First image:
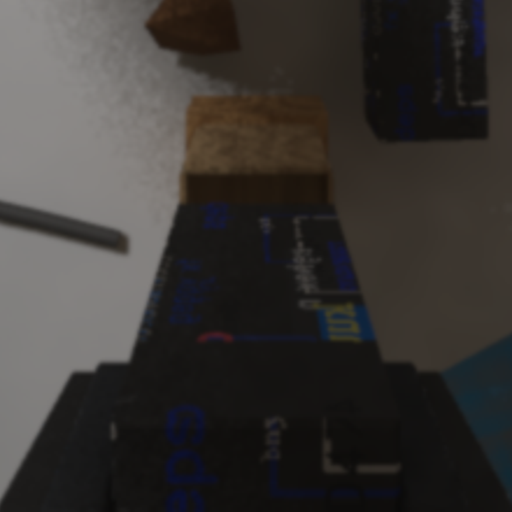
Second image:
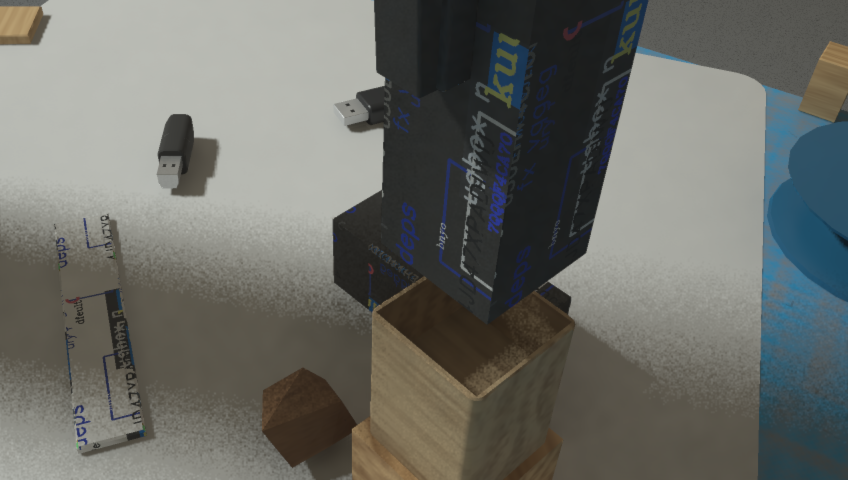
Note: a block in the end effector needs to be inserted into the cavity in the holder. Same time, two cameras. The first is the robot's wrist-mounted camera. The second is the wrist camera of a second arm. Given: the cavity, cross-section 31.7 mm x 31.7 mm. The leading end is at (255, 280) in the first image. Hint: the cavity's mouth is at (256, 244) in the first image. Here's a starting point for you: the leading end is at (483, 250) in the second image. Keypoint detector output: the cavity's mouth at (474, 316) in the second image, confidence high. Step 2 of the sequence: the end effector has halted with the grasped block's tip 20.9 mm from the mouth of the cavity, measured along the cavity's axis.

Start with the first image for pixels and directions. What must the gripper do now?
It's lined up and straight, so push it straight in.
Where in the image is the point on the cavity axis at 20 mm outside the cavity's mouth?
(256, 278)
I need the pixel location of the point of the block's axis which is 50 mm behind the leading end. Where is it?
(255, 416)
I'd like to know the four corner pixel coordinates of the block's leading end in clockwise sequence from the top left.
(181, 206), (330, 206), (330, 354), (181, 354)
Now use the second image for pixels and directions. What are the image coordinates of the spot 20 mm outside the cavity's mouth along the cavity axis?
(482, 253)
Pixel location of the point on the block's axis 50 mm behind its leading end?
(512, 38)
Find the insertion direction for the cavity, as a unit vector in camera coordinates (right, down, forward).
[-0.05, 0.73, 0.68]
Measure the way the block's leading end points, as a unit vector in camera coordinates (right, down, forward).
[-0.05, 0.74, 0.67]
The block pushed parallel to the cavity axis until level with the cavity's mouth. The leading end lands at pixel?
(474, 316)
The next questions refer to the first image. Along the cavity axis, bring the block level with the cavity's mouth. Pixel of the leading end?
(256, 244)
